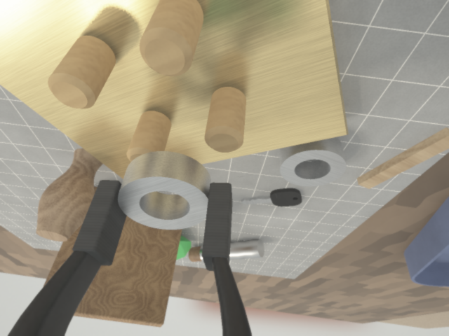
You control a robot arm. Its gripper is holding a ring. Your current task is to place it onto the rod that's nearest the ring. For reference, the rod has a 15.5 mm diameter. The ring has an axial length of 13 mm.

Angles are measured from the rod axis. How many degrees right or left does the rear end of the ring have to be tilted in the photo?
2° left.
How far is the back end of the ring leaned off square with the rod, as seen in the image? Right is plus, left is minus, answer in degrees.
2°
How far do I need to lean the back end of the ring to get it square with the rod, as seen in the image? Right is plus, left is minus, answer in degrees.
-2°
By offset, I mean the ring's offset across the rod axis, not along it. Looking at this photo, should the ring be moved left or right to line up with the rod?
It should be moved left.
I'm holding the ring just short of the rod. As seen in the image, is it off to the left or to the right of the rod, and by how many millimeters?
To the right, 13.1 mm
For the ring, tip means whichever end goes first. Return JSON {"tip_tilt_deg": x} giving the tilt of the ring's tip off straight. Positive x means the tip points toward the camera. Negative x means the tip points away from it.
{"tip_tilt_deg": -9}
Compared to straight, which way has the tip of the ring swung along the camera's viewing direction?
Away from the camera
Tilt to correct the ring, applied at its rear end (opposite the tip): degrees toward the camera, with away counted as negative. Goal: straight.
-9°
